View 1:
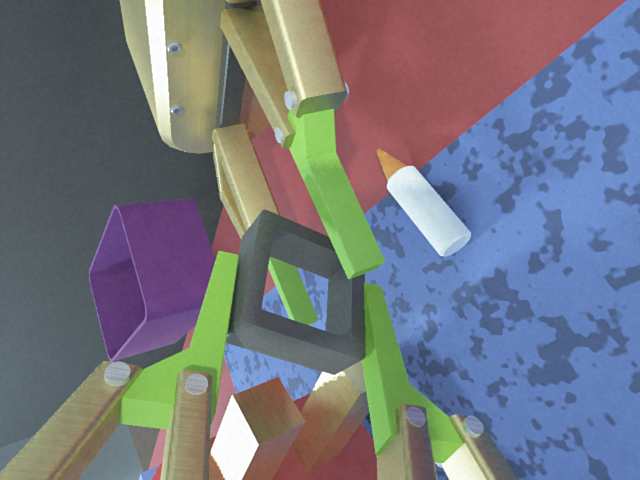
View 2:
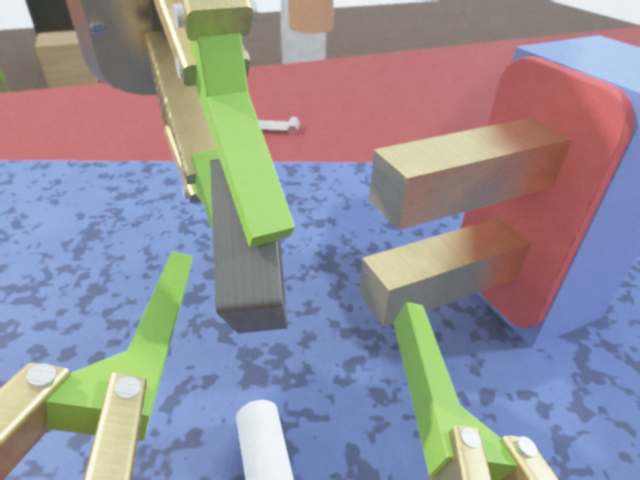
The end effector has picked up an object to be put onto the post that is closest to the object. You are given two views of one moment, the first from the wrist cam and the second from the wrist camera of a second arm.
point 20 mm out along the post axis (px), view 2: (327, 204)
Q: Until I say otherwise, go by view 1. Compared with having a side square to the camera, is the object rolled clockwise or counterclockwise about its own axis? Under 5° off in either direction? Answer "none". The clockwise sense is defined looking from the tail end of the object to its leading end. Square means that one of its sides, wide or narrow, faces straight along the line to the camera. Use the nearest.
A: counterclockwise
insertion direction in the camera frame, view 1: [-0.32, 0.76, 0.56]
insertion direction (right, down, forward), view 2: [0.91, -0.25, 0.35]
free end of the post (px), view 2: (386, 189)
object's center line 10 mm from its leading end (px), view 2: (241, 252)
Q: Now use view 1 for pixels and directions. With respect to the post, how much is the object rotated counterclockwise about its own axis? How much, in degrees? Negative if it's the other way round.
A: -32
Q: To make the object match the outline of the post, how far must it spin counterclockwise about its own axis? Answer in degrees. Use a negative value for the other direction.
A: 32
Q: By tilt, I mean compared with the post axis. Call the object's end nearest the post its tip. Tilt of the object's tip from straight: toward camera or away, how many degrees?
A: Away, 10°
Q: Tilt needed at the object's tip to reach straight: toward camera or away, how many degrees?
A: Toward, 10°
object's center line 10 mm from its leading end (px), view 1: (304, 287)
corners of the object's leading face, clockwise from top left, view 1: (242, 232), (340, 272), (337, 376), (219, 341)
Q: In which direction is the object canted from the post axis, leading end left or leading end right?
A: left
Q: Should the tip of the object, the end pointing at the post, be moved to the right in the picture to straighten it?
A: Yes
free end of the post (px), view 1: (269, 408)
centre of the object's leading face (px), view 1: (288, 302)
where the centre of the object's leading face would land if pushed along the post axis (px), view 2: (407, 214)
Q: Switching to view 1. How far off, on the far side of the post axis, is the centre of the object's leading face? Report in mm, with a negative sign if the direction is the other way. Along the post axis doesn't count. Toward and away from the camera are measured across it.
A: 8.9
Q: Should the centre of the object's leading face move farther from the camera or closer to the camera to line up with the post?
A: closer
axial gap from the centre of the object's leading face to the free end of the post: 39.7 mm
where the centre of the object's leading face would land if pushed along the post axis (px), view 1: (256, 377)
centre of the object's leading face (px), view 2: (279, 249)
